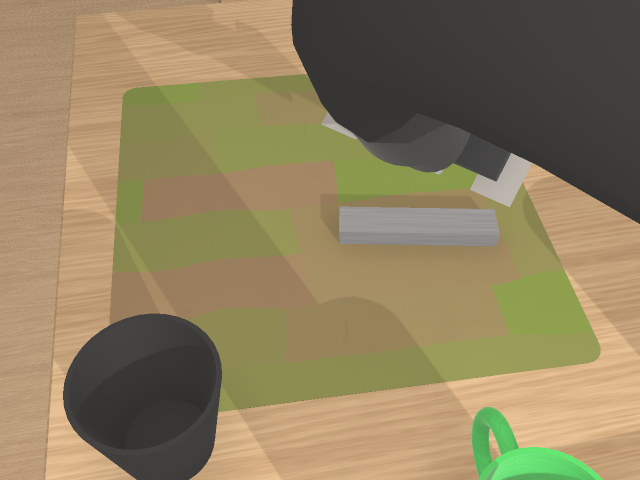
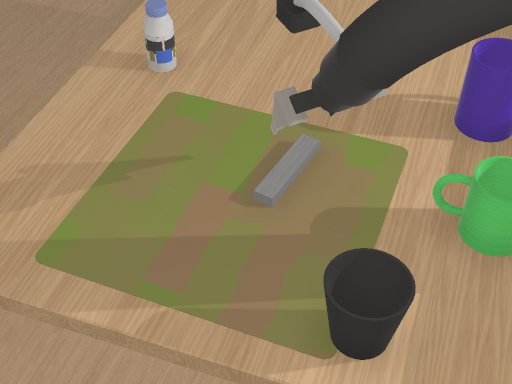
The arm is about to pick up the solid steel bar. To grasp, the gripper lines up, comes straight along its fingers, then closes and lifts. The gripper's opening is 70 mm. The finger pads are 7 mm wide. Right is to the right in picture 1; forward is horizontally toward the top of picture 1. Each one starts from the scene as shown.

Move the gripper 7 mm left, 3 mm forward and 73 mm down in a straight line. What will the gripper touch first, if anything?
The solid steel bar

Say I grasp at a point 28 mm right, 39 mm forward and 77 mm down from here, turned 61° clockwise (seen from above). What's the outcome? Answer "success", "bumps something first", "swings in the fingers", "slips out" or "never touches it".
bumps something first

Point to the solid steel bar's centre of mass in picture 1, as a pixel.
(417, 226)

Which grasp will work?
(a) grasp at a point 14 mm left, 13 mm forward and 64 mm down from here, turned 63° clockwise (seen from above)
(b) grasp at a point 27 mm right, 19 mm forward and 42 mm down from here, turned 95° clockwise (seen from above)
(a)

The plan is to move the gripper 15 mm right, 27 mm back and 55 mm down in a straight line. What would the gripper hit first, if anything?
Nothing

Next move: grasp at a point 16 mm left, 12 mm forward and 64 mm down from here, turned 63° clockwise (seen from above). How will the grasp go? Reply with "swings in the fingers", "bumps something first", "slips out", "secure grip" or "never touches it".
secure grip
